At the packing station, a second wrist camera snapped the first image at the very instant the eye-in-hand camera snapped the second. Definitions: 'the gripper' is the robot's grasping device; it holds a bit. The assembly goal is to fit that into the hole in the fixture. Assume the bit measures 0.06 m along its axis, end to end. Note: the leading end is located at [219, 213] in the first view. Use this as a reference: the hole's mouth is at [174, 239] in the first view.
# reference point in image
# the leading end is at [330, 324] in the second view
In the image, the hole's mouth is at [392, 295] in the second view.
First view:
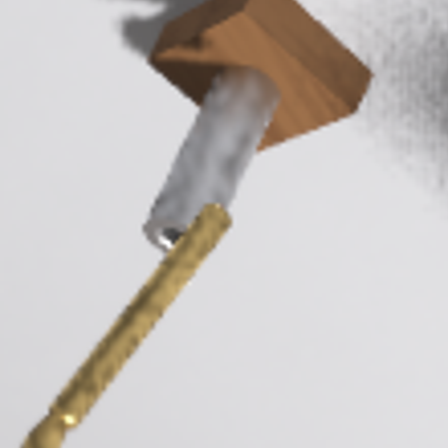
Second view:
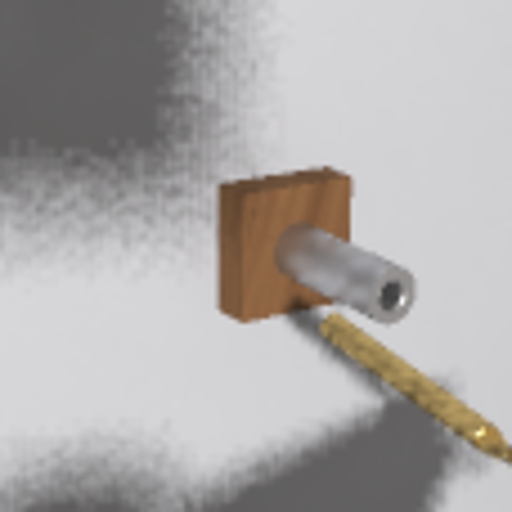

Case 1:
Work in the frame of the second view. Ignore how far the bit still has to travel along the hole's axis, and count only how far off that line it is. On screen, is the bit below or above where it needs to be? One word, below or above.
below
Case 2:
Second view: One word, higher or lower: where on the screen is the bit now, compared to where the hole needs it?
lower
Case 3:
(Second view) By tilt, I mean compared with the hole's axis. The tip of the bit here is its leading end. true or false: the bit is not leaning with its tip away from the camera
true
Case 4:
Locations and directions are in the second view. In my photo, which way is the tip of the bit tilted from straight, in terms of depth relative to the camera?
Toward the camera
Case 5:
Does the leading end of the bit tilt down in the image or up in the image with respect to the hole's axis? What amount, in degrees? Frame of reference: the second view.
7° up
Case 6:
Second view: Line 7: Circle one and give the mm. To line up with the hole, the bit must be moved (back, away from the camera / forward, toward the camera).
Back, away from the camera, 7.4 mm
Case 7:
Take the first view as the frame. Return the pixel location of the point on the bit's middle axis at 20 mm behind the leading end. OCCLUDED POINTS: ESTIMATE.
[103, 364]
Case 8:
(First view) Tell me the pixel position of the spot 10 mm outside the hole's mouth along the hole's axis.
[136, 320]
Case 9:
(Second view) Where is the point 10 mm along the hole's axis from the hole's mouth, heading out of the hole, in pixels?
[446, 321]
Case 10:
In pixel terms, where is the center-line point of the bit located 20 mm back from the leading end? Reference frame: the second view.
[443, 406]
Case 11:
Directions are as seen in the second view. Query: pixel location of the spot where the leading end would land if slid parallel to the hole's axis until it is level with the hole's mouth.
[327, 323]
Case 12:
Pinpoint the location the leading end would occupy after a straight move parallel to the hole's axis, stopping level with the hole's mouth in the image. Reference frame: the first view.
[221, 210]
